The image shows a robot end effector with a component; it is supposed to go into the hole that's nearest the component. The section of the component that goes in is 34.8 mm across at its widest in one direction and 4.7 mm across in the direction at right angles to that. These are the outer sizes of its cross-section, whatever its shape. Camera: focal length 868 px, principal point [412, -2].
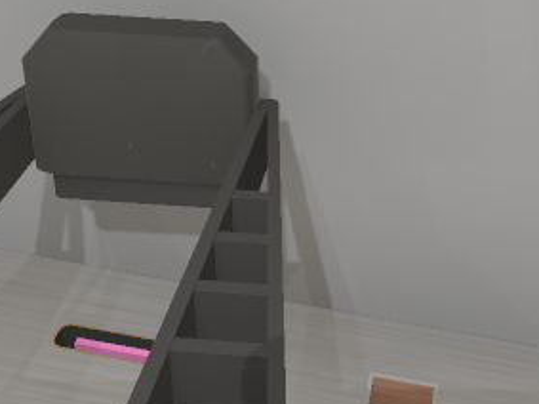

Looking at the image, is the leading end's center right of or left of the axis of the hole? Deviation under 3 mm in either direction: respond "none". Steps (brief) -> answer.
Leading end at [152, 197], hole at [145, 350]
Gap along the axis ≈ 35.0 mm
Pushed straight in, it lands at [152, 331]
Its miss has a component of 7.9 px right
Scale that way ≈ 5.3 px/mm
Offset = 7.9 / 5.3 = 1.5 mm
Answer: none
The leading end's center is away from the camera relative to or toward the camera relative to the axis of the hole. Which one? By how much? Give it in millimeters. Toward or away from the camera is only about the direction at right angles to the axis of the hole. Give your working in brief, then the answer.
Leading end at [152, 197], hole at [145, 350]
Gap along the axis ≈ 35.0 mm
Pushed straight in, it lands at [152, 331]
Its miss has a component of 17.4 px away from the camera
Scale that way ≈ 4.09 px/mm
Offset = 17.4 / 4.09 = 4.3 mm
Answer: Away, 4.3 mm
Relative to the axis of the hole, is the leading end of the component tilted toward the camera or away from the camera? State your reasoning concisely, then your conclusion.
Leading end at [152, 197]
30 mm back along its center line: [141, 48]
If it were straight, that would be at [152, 57]
The difference has a component of 11.1 px away from the camera
At about 3.19 px/mm, that's 11.1 / 3.19 = 3.5 mm
Its tail end leans asin(3.5 / 30) = 7° that way, so its leading end points toward the camera
Answer: Toward
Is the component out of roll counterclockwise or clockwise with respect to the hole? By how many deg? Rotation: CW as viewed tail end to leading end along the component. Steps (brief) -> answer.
Across its leading end, its midline runs from [58, 191] to [247, 203]
Matched to the hole, that would run from [60, 188] to [246, 206]
So it's rolled about 3° counterclockwise
Answer: Counterclockwise, 3 deg
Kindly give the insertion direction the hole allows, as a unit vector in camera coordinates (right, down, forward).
[-0.14, 0.88, 0.46]
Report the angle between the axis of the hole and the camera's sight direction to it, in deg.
40 deg
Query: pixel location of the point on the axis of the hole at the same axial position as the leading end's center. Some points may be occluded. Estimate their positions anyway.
[143, 214]
